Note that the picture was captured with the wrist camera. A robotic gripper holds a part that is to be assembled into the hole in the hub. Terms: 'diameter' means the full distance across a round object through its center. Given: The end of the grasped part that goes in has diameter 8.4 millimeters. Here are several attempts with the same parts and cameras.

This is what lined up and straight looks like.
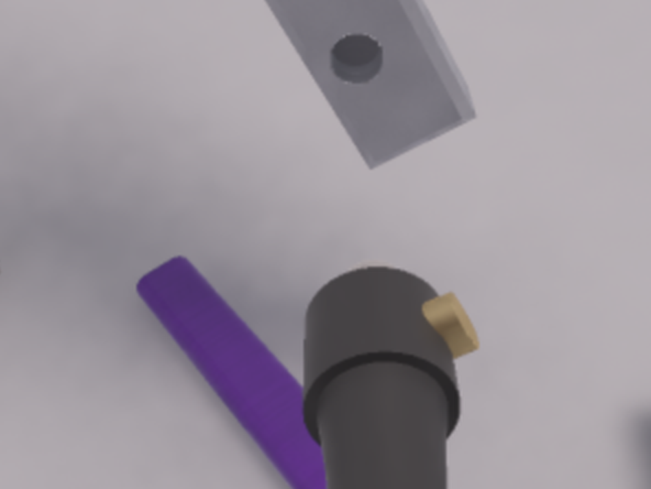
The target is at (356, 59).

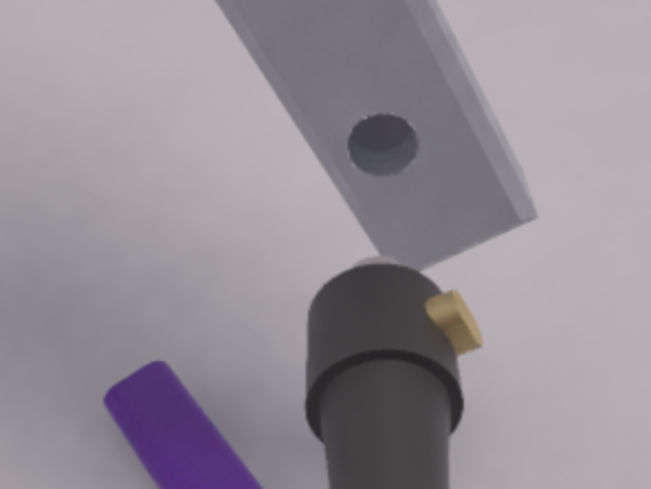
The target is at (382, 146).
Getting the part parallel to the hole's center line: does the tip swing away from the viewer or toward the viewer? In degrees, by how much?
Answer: away, 1°
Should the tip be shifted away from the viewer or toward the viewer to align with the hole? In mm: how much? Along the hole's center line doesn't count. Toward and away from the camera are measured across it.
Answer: toward, 8 mm
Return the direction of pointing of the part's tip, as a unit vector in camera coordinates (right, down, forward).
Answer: [-0.02, -0.61, 0.79]

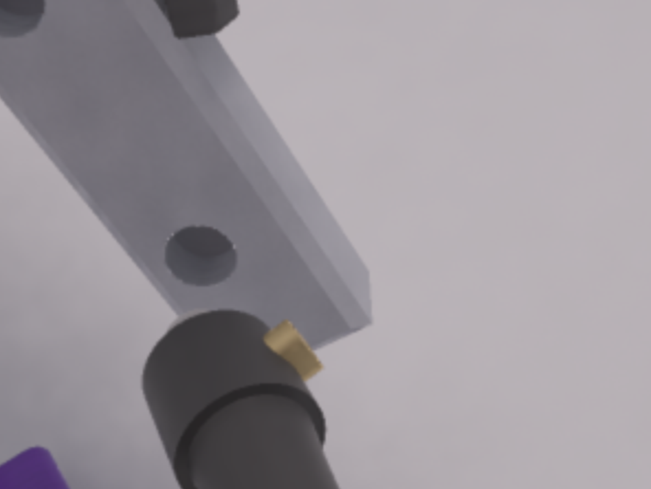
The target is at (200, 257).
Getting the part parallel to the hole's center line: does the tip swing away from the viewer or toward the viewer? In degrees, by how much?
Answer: toward, 7°
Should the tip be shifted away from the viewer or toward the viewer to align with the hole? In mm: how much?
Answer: toward, 3 mm
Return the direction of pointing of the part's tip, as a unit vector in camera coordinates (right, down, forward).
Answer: [-0.39, -0.50, 0.78]

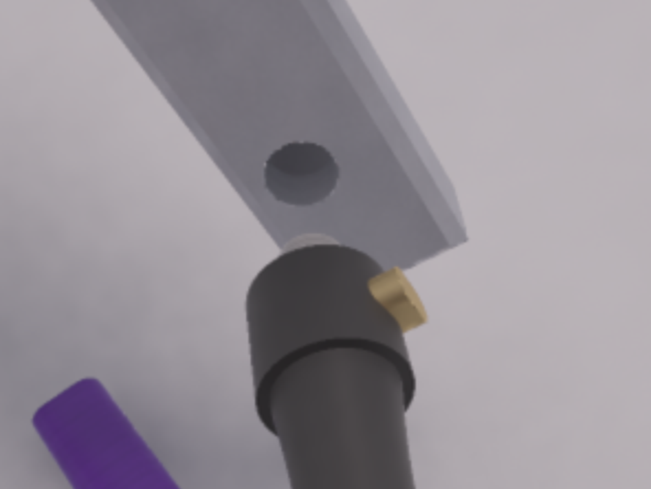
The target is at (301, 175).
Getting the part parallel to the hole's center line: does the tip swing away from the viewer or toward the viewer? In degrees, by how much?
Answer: away, 3°
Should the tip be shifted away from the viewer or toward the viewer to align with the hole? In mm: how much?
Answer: toward, 5 mm
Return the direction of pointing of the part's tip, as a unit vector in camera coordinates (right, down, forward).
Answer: [-0.15, -0.66, 0.73]

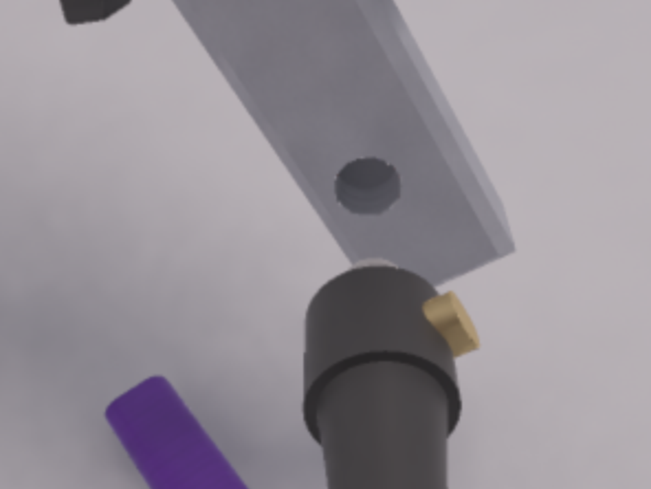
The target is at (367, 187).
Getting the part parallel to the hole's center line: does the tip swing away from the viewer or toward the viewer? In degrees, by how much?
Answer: 0°
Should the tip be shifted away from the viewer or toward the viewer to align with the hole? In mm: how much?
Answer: 0 mm
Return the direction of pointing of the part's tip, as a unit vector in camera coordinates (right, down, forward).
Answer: [-0.02, -0.61, 0.79]

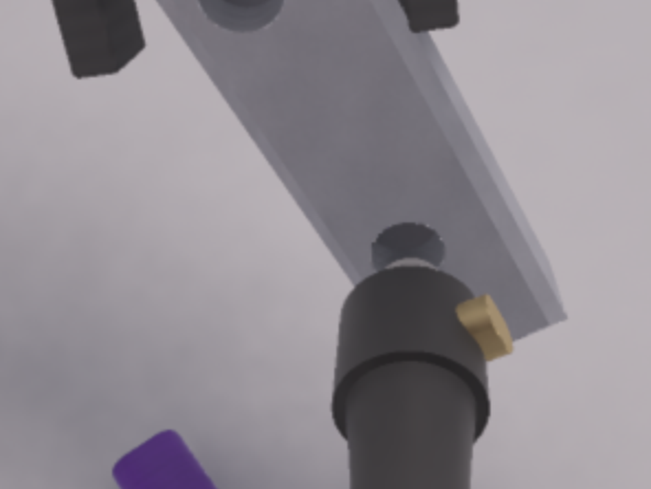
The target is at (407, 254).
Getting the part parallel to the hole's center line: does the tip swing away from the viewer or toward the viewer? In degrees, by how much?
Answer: toward, 1°
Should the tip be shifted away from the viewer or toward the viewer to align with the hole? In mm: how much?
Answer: toward, 1 mm
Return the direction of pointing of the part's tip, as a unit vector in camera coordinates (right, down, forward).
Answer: [0.05, -0.61, 0.79]

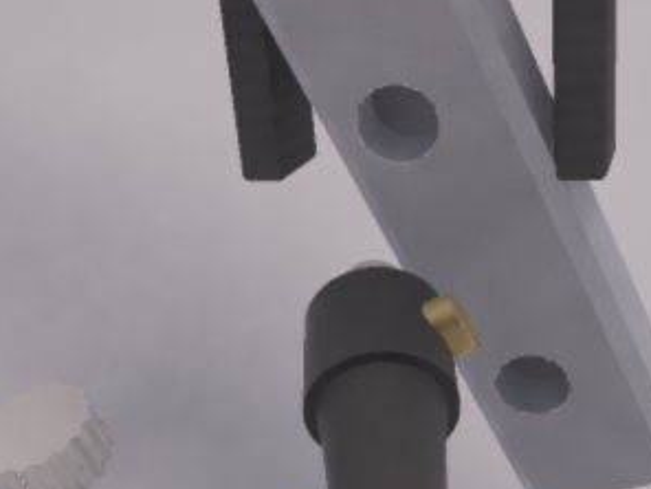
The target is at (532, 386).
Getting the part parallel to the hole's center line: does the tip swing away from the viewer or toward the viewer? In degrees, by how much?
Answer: away, 1°
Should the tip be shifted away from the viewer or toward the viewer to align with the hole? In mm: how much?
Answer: away, 11 mm
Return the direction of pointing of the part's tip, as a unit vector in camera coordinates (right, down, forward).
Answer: [-0.02, -0.61, 0.79]

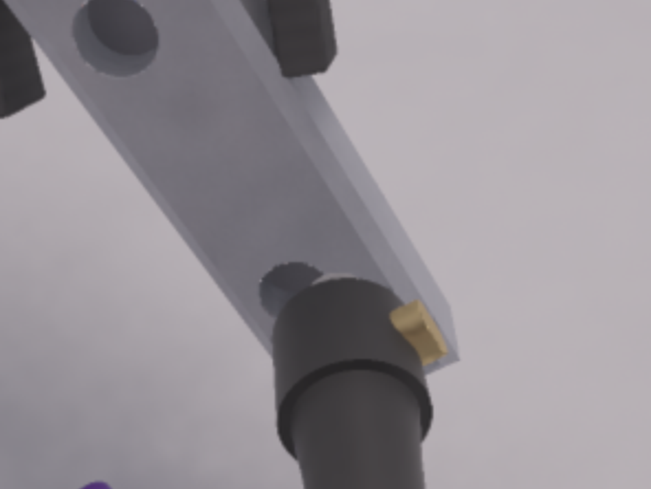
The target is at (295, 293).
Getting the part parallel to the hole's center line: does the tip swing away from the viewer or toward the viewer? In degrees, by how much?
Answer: away, 2°
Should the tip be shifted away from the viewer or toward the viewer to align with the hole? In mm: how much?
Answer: away, 3 mm
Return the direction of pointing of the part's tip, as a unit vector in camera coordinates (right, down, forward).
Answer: [-0.09, -0.58, 0.81]
